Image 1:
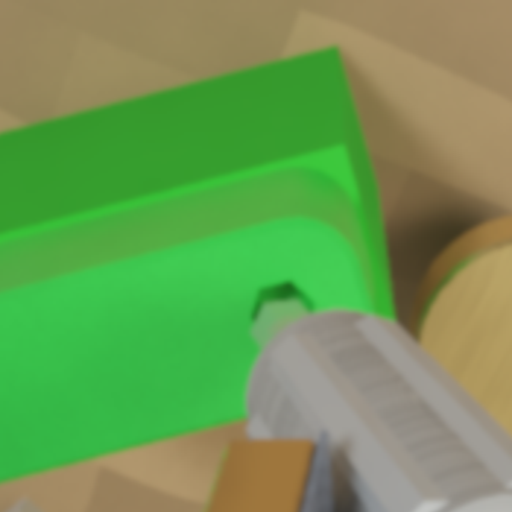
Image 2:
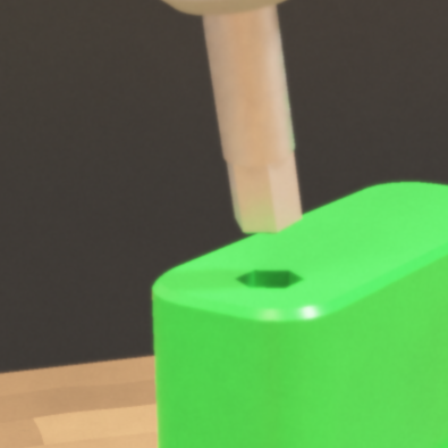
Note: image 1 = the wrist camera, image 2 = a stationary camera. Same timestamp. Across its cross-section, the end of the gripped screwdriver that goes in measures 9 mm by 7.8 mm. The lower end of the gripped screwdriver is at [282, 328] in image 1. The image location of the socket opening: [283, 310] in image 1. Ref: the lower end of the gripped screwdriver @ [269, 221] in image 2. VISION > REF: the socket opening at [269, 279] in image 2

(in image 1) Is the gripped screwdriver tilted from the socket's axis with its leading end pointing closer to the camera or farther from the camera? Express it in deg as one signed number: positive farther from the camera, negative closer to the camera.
5
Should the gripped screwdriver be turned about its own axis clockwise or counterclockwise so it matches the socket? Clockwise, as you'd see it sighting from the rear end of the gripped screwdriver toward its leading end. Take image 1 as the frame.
Counterclockwise
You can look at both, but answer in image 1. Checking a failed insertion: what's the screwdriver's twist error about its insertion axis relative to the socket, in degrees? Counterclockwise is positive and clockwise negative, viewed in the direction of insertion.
-13°
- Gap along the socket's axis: 7.7 mm
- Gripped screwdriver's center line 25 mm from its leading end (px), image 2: [243, 39]
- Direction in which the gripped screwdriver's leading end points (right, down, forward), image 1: [-0.33, -0.33, 0.88]
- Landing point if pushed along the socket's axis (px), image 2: [269, 279]
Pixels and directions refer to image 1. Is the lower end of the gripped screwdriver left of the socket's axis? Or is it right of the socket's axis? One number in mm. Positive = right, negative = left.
0.0
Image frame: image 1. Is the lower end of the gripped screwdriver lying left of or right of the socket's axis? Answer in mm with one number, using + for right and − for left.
0.0
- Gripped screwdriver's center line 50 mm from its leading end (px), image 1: [368, 437]
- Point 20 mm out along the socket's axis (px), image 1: [280, 358]
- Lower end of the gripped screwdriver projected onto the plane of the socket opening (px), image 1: [283, 310]
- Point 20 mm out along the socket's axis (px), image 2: [267, 128]
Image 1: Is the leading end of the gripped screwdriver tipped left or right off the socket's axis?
Left
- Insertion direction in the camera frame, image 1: [-0.13, -0.40, 0.91]
